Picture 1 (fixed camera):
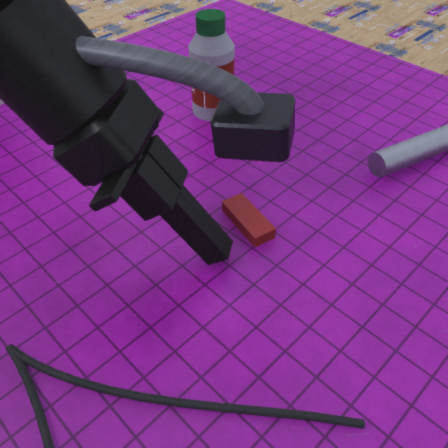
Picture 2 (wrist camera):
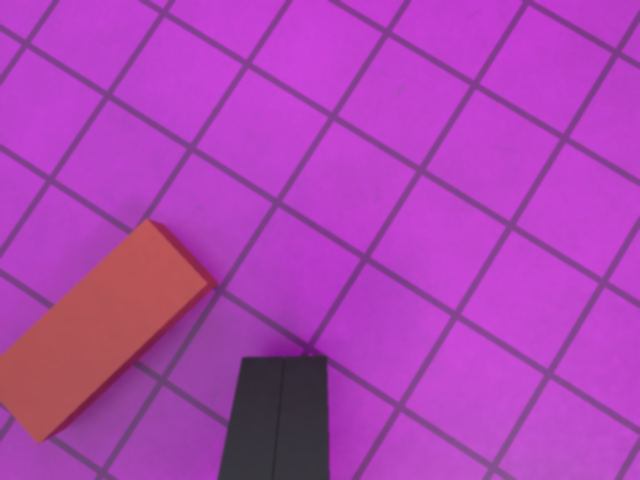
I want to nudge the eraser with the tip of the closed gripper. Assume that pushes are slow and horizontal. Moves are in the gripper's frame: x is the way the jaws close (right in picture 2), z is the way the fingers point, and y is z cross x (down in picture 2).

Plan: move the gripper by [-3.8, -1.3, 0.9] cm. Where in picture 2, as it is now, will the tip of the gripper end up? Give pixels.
[121, 314]

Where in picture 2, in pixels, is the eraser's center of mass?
[105, 327]

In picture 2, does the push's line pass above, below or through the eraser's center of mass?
Above it

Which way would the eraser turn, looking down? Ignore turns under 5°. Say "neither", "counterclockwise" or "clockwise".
counterclockwise

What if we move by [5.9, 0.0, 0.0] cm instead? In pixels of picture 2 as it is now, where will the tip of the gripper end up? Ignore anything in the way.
[553, 380]
